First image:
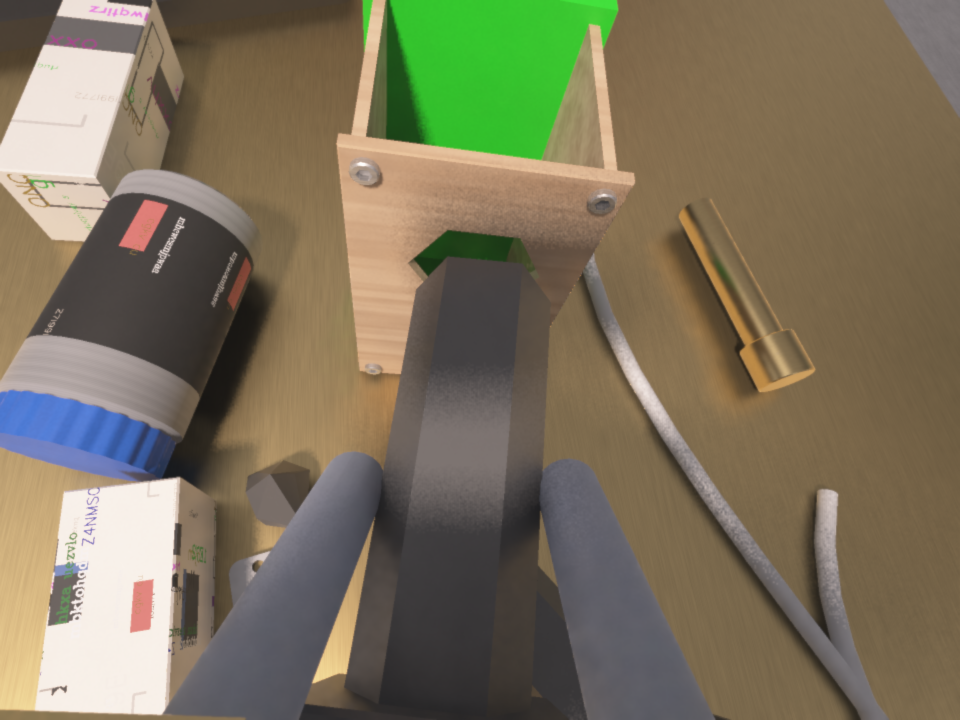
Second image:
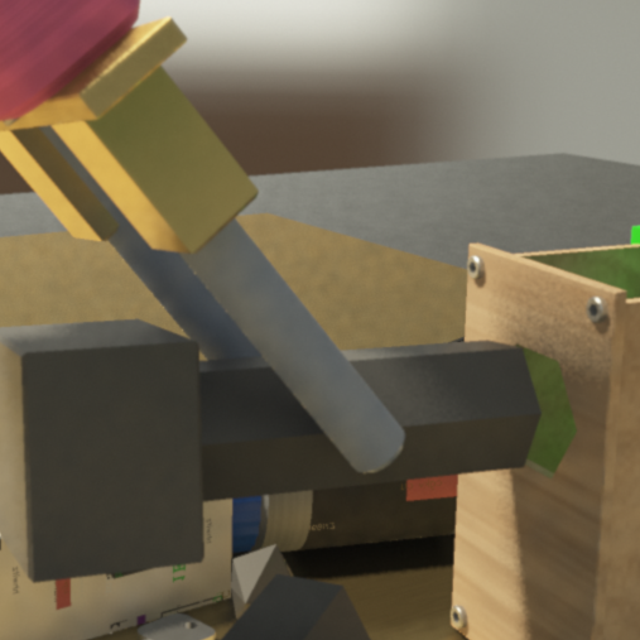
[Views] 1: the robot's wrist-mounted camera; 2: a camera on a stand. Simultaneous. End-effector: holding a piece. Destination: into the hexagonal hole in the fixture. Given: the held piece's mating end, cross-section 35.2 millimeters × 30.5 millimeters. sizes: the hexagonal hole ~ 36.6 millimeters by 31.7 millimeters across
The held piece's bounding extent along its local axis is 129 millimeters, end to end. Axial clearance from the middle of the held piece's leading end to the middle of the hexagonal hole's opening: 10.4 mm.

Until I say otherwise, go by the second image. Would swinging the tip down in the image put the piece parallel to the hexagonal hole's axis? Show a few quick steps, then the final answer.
Tip at [505, 402]
50 mm back along its center line: [326, 418]
If it were straight, that would be at [333, 425]
The difference has a component of 7.7 px up in the image
At about 4.12 px/mm, that's 7.7 / 4.12 = 1.9 mm
Its back end leans asin(1.9 / 50) = 2° that way, so its tip points down in the image
Answer: No
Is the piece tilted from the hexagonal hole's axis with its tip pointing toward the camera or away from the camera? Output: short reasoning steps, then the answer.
Tip at [505, 402]
50 mm back along its center line: [326, 418]
If it were straight, that would be at [333, 425]
The difference has a component of 7.1 px away from the camera
At about 1.83 px/mm, that's 7.1 / 1.83 = 3.9 mm
Its back end leans asin(3.9 / 50) = 4° that way, so its tip points toward the camera
Answer: Toward
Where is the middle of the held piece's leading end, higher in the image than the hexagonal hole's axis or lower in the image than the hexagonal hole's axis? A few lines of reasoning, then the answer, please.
Tip at [505, 402], hexagonal hole at [533, 410]
Gap along the axis ≈ 10.4 mm
Pushed straight in, it lands at [538, 397]
Its miss has a component of 11.7 px up in the image
Scale that way ≈ 3.86 px/mm
Offset = 11.7 / 3.86 = 3.0 mm
Answer: Higher
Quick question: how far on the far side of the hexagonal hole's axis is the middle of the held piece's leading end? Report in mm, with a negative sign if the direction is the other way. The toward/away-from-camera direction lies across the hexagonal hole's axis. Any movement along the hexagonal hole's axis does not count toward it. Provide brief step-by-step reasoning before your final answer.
The second image: tip at [505, 402], hexagonal hole at [533, 410]
The first image: tip at [483, 295], hexagonal hole at [474, 270]
Let g be the gap along the axis, d the offset away from the second image's camera, and s the offset downward in the second image
s ≈ -3.0 mm
In the second image it looks 6.7 mm out along the axis: 0.82 g + 0.57 d = 6.7
In the first image it looks 2.4 mm across the axis (right is positive): -0.97 d + 0.23 s = 2.4
Solving: g = 10.4 mm, d = -3.2 mm
Answer: -3.2
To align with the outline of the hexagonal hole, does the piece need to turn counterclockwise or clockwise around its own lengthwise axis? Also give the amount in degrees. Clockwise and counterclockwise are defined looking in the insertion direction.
Clockwise, 8°
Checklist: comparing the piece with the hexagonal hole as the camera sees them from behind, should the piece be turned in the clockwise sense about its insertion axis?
Yes
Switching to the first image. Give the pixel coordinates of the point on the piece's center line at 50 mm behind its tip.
[461, 487]
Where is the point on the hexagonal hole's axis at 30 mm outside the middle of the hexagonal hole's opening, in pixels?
[472, 370]
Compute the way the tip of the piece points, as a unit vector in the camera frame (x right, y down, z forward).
[0.10, -0.89, 0.44]
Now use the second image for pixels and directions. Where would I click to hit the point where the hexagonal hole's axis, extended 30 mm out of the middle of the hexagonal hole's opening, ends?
[435, 423]
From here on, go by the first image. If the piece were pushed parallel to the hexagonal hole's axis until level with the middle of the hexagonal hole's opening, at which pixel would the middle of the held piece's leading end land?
[483, 262]
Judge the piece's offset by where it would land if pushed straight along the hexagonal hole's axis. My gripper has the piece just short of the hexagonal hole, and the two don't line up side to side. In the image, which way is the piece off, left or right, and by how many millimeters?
Right, 2.4 mm
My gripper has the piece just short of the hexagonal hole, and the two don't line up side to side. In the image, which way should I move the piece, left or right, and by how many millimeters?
Left, 2.4 mm
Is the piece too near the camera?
Yes
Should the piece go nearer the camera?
No
